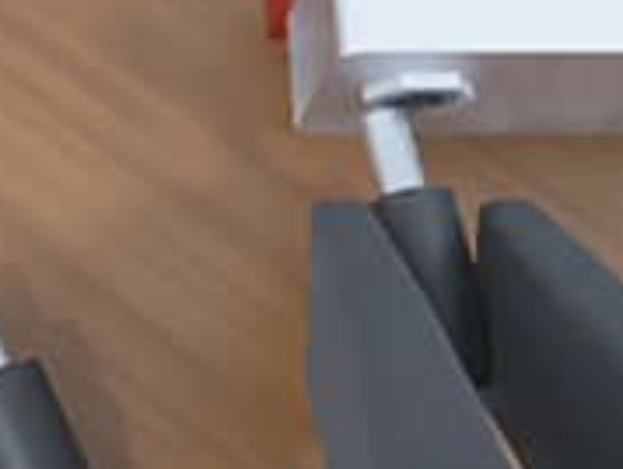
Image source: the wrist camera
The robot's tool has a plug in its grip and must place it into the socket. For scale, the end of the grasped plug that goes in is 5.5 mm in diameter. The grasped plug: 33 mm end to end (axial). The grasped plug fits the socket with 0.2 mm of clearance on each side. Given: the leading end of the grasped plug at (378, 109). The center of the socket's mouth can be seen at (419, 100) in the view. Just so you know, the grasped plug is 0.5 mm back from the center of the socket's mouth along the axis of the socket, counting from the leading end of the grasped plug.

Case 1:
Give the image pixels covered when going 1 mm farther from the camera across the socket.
2.3
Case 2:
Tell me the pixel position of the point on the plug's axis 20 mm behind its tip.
(425, 277)
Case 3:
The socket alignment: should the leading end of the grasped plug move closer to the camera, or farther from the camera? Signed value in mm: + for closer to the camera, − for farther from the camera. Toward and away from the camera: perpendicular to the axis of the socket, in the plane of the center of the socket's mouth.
0.8
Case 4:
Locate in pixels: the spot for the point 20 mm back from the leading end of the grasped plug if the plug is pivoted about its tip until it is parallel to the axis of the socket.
(394, 279)
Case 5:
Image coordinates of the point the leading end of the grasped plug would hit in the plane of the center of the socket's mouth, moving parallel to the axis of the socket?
(378, 105)
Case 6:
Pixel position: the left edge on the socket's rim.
(393, 102)
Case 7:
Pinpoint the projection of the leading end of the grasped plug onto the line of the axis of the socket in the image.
(419, 105)
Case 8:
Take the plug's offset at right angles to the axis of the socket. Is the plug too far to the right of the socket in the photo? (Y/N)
N
